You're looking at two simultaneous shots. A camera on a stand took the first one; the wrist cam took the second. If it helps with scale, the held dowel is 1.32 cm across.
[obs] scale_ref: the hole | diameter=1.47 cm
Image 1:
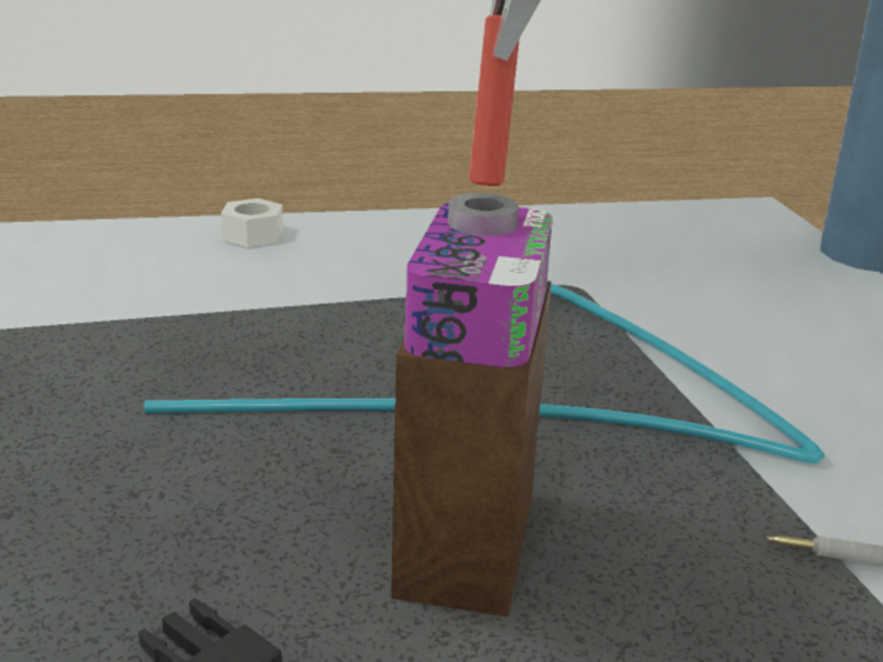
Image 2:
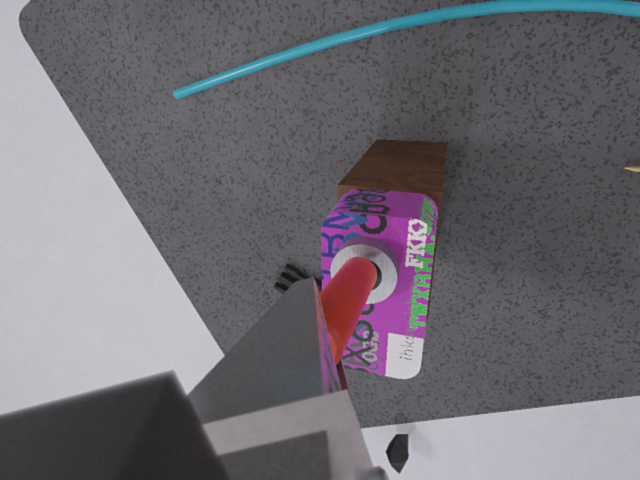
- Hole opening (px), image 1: (483, 204)
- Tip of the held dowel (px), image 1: (486, 184)
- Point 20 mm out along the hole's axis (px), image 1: (486, 151)
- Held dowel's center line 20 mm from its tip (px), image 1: (491, 129)
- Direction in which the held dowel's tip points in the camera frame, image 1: [-0.09, 0.97, 0.24]
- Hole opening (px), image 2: (363, 275)
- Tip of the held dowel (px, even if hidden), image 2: (359, 273)
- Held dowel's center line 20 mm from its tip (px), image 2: (348, 290)
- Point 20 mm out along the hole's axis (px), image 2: (351, 303)
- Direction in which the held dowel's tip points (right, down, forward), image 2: [0.27, -0.20, 0.94]
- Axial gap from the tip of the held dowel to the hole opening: 6.4 mm
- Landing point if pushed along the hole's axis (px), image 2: (362, 265)
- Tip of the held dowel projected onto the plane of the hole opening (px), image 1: (485, 200)

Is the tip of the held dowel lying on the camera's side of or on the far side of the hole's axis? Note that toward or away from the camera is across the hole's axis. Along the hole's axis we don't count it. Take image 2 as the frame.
Camera's side

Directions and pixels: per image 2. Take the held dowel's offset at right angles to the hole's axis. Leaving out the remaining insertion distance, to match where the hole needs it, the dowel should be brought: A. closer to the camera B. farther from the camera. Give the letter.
B

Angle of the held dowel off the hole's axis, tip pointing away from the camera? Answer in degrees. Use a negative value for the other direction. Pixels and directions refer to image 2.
12.3

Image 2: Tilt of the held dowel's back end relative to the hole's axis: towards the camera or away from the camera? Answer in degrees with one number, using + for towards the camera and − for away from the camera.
12.3

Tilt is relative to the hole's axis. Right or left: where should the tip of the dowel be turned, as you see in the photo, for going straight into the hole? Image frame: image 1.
right
